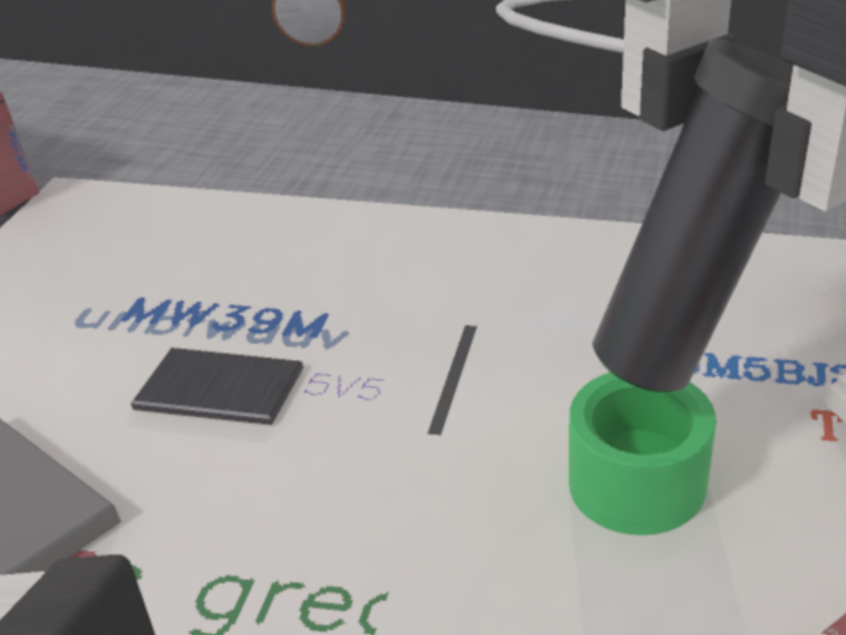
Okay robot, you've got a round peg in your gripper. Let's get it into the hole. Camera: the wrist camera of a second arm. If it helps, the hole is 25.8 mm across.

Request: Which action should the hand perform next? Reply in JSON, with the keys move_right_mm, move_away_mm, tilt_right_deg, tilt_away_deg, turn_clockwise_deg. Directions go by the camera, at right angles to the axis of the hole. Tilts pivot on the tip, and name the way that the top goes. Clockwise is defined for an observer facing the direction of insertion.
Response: {"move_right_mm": 1.7, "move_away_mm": 0.7, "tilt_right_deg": -19, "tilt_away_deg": -12, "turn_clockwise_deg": 0}
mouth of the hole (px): (642,413)
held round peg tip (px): (639,365)
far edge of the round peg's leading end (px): (637,344)
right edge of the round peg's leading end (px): (681,381)
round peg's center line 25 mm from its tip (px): (679,276)
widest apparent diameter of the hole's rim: 102 px
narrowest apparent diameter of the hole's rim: 68 px
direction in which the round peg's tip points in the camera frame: [-0.35, 0.81, 0.47]
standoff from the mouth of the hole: 0.0161 m
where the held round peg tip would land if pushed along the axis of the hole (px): (635,415)
